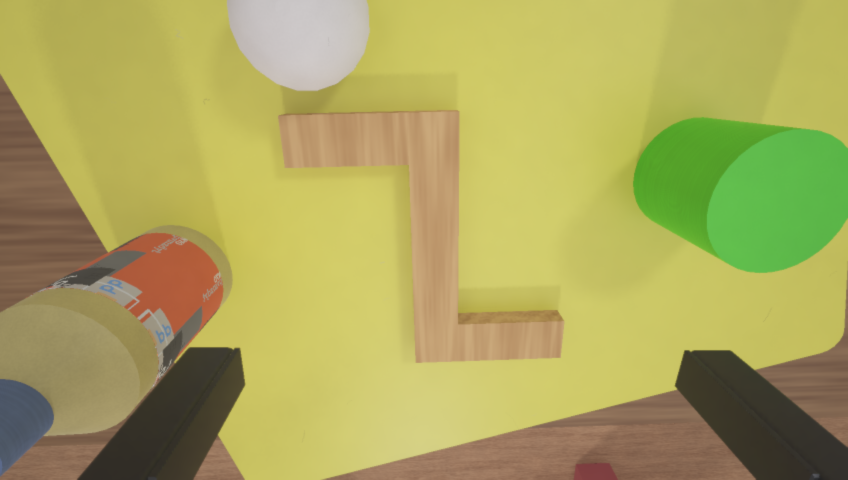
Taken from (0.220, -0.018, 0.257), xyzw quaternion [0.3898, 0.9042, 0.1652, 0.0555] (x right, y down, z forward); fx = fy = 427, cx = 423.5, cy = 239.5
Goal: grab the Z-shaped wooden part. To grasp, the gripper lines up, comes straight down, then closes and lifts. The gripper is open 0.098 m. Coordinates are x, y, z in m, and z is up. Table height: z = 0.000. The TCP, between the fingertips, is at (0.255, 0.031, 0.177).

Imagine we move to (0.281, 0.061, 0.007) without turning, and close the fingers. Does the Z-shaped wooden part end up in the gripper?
Yes.
